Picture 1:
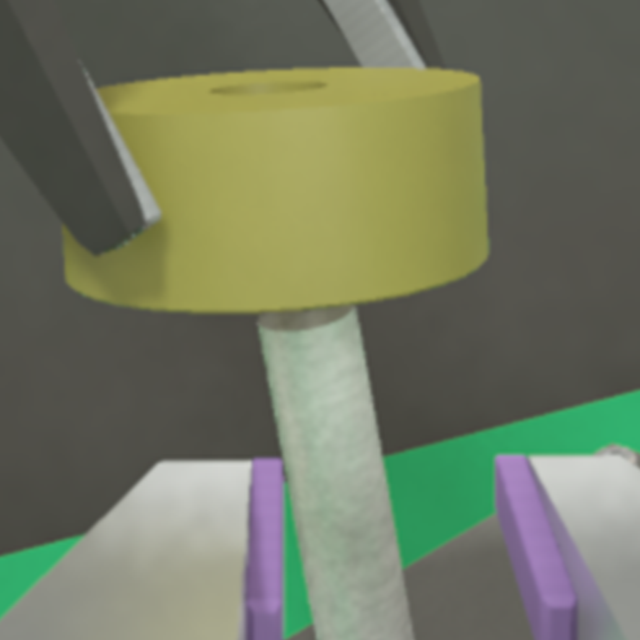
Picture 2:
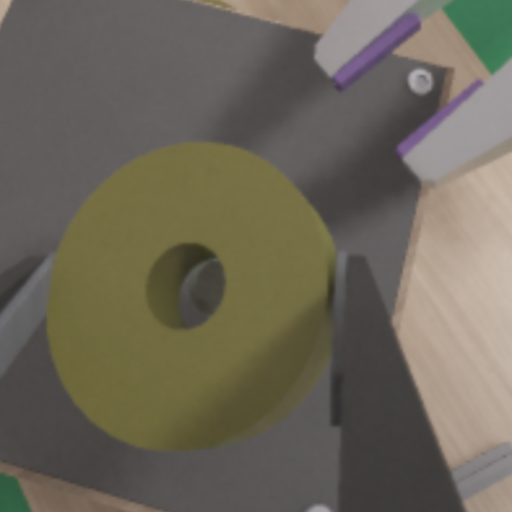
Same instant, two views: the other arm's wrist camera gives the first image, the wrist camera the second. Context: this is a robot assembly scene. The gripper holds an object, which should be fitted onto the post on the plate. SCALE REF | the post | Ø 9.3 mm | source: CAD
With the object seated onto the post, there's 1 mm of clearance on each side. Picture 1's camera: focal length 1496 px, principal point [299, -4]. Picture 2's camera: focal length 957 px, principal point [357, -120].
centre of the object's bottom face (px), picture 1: [277, 261]
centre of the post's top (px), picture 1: [303, 298]
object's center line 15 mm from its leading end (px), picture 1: [268, 102]
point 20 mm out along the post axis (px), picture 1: [266, 91]
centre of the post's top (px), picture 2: [217, 283]
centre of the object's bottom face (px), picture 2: [214, 297]
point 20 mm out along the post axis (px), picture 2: [206, 268]
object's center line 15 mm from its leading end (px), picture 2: [188, 286]
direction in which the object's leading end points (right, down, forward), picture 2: [0.12, 0.48, 0.87]
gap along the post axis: 3.4 mm
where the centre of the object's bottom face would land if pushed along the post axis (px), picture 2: [216, 299]
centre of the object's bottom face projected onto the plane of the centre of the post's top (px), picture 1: [283, 296]
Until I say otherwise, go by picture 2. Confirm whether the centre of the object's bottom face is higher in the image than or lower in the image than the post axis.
lower
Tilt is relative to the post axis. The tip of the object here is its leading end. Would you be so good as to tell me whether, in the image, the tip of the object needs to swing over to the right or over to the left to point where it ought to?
It needs to swing 10° over to the left.
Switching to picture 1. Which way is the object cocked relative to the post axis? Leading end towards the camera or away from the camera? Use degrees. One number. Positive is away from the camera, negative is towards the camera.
-7
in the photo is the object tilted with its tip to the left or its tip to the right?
left
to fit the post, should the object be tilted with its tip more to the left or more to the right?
right
